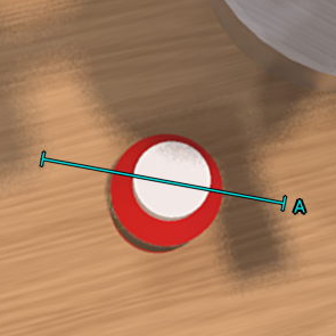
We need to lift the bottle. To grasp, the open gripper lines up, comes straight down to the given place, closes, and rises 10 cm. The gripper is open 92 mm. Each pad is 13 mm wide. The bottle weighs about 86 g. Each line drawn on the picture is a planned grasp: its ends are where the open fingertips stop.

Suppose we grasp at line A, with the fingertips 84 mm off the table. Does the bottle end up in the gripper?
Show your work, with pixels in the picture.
Open fingertips: [42, 159] and [283, 203]
Way in: clear.
The fingers overlap it by 7 mm from their tips.
Width at the pads: 27 mm
Once gripped, the pads press on it head-on.
Weight: about 86 g
Center of mass: [162, 196], 0 mm horizontally from the middle of where it's gripped
The pads can hold that.
Answer: Yes.
